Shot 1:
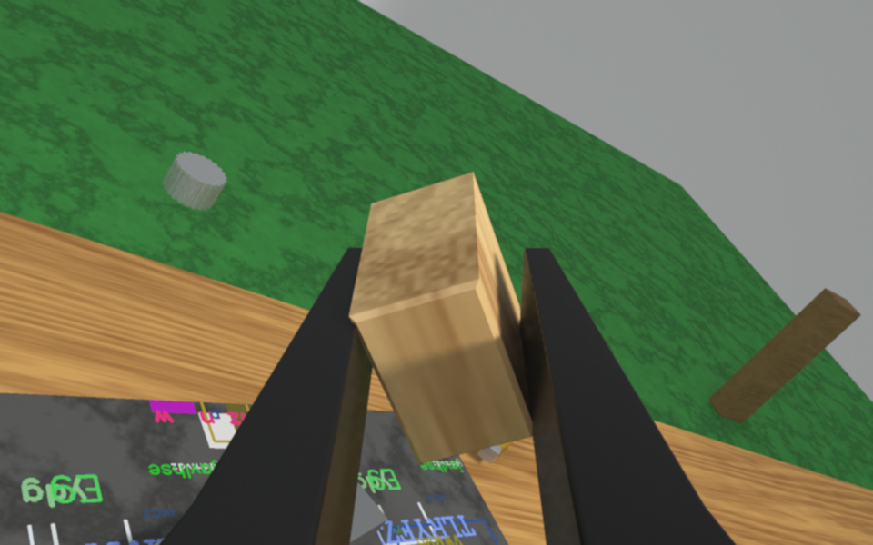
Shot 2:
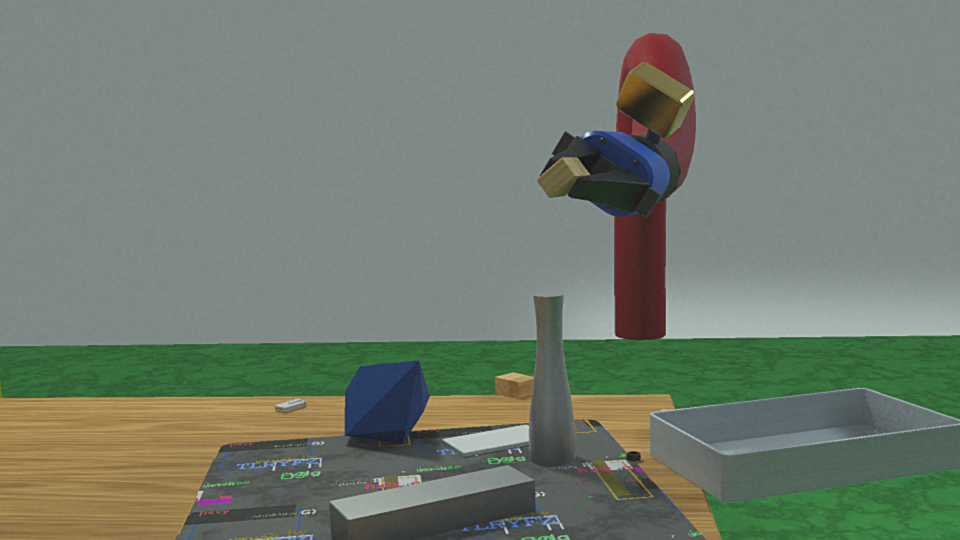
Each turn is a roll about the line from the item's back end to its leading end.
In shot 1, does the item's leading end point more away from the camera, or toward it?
away

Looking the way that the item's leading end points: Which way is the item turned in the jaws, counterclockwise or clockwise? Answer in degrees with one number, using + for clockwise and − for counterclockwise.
-19

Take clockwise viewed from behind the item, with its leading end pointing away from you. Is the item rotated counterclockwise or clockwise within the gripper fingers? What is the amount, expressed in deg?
counterclockwise, 19°
